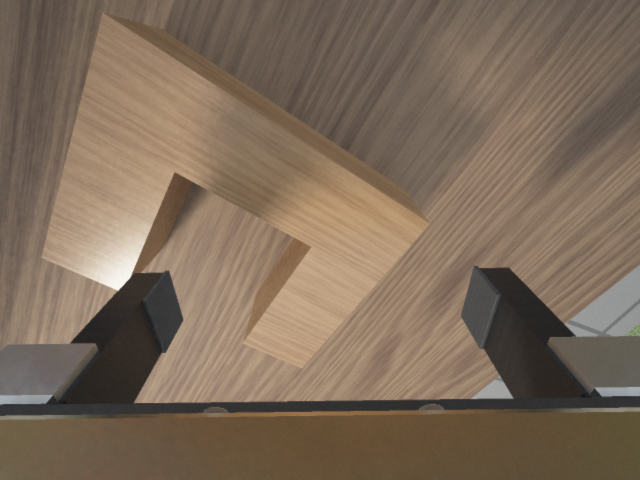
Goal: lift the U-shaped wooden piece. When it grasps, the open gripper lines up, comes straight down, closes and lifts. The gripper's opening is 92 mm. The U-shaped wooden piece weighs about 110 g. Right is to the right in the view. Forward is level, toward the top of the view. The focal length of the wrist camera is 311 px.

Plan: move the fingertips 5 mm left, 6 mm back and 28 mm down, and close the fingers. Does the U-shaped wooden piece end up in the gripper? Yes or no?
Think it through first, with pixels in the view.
Open fingertips: [195, 264] and [421, 260]
Their height above the table: 15 mm
Way in: clear.
The fingers overlap it by 17 mm from their tips.
Width at the pads: 46 mm
Once gripped, the pads press on it head-on.
Weight: about 110 g
Center of mass: [248, 208], 40 mm horizontally from the middle of where it's gripped
The pads can hold that.
Answer: Yes
